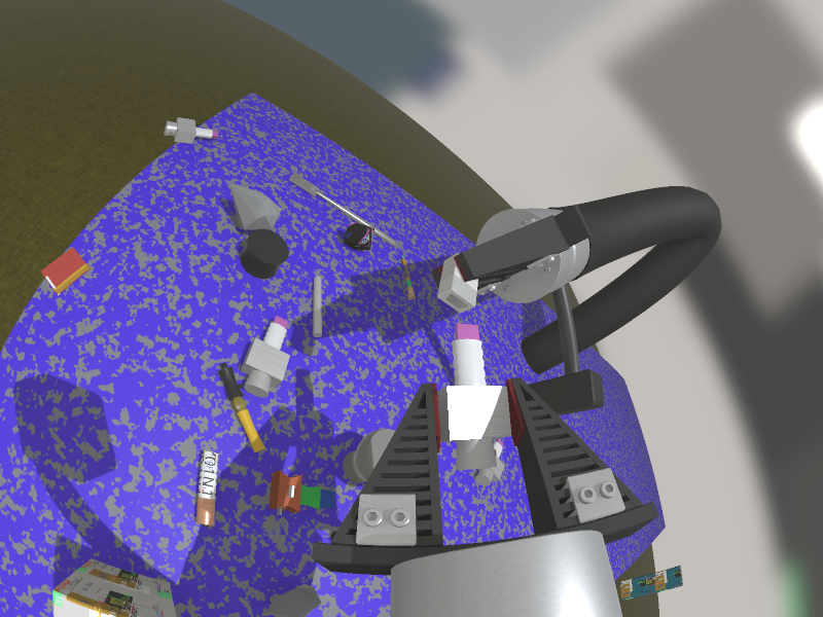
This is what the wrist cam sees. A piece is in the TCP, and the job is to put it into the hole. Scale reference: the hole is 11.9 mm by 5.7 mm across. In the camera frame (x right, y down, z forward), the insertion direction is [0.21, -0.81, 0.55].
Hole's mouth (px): (456, 302)
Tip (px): (465, 326)
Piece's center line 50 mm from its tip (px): (474, 435)
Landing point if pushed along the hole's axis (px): (467, 306)
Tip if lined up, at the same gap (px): (453, 321)

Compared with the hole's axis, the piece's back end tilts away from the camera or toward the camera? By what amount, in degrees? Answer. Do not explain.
Away, 9°

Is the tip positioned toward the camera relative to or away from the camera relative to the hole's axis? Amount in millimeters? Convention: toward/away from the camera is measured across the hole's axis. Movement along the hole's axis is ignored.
Away, 2 mm

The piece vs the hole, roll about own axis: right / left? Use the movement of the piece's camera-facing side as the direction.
Left

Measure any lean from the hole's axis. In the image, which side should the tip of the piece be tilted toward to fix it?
Right

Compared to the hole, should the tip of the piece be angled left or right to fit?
Right.
